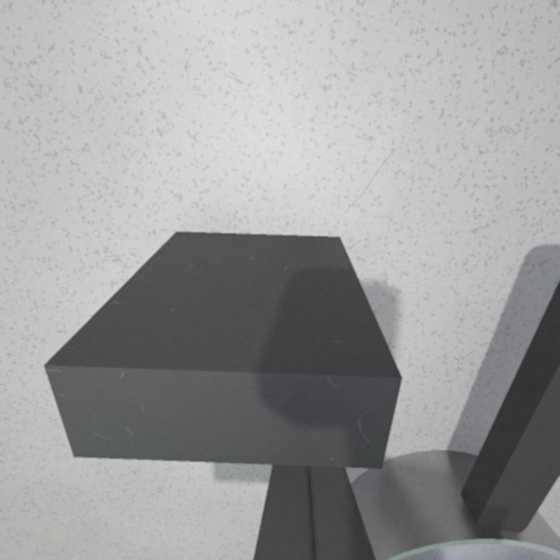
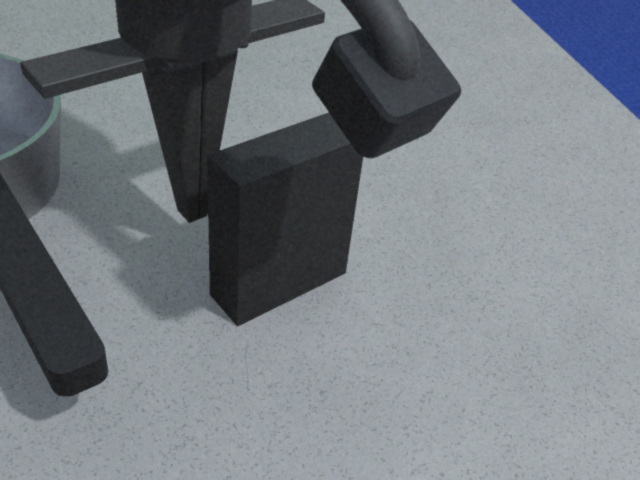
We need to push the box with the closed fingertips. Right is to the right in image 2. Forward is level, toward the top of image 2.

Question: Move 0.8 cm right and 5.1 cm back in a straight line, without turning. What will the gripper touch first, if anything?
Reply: The box
